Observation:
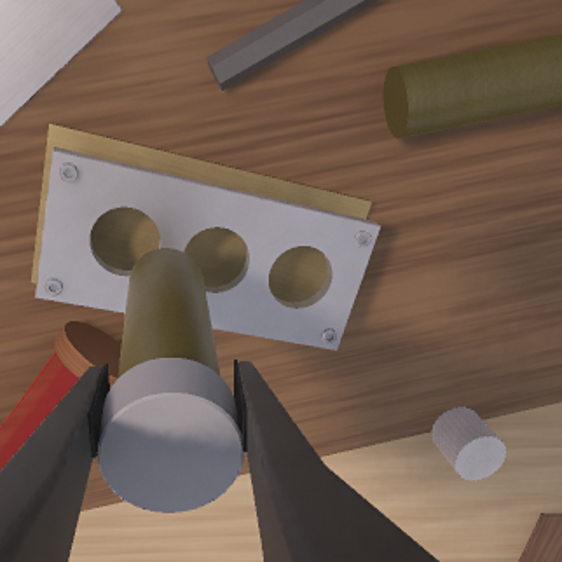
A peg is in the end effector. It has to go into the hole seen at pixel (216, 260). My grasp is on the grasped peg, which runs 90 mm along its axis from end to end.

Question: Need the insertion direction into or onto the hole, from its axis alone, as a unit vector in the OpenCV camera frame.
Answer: [-0.16, -0.48, 0.86]

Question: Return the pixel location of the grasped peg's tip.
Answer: [166, 284]

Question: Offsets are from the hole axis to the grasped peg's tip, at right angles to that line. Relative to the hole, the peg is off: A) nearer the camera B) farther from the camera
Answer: A

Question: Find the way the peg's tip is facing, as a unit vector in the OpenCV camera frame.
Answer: [-0.11, -0.48, 0.87]

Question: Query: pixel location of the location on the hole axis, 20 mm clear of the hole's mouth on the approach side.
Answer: [224, 280]

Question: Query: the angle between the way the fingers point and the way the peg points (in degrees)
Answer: 6.3°

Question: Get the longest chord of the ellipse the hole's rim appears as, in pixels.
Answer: 68 px

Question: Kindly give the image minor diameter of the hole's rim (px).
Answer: 65 px

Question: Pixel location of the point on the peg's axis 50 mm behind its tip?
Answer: [168, 357]

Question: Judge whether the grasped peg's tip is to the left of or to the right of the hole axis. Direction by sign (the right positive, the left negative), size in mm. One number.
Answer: -17

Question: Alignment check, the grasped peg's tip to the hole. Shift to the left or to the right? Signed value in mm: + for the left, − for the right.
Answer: -17

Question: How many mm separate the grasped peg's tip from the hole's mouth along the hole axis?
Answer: 23 mm

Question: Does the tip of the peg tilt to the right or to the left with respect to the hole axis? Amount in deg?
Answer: right, 2.8°

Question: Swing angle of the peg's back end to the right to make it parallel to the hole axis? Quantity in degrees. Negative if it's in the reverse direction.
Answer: 2.8
